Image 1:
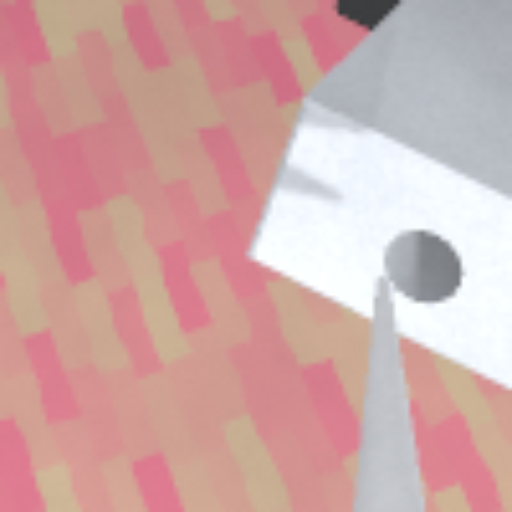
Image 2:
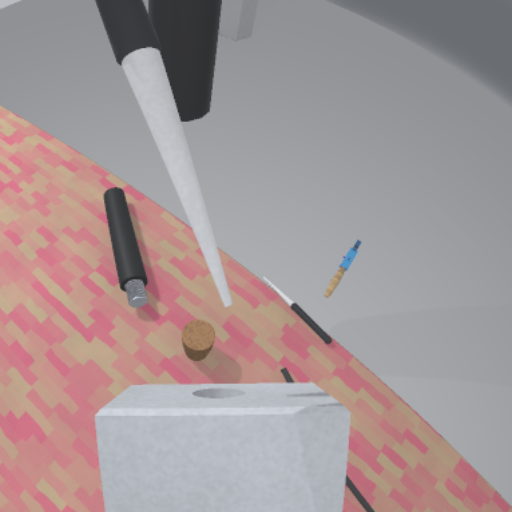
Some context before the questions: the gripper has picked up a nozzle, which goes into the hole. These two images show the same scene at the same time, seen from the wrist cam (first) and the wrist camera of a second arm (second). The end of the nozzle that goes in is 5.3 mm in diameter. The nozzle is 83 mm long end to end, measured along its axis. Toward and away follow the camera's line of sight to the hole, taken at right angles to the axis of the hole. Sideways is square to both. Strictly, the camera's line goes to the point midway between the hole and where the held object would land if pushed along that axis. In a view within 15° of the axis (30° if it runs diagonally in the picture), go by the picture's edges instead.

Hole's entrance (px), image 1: (422, 267)
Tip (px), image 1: (383, 282)
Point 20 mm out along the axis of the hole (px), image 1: (347, 382)
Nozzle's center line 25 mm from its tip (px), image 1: (388, 461)
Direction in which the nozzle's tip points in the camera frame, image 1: [-0.06, -0.38, 0.92]
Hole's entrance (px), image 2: (218, 392)
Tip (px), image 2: (228, 305)
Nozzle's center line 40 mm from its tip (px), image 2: (133, 38)
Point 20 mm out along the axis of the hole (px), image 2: (217, 248)
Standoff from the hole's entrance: 11.9 mm
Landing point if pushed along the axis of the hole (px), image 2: (229, 399)
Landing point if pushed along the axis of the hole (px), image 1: (426, 219)
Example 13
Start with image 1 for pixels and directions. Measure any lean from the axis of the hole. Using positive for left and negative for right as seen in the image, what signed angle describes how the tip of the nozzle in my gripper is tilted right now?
17°
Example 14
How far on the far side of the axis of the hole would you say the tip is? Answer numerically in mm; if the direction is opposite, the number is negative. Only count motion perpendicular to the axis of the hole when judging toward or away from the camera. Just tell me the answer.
-4.4
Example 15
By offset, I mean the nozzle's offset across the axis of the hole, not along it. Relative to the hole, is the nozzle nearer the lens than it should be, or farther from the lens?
Nearer
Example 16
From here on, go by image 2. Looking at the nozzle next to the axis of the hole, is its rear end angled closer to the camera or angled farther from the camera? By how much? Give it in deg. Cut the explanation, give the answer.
Closer, 7 degrees
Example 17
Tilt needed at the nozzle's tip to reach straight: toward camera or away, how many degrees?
Toward, 7°
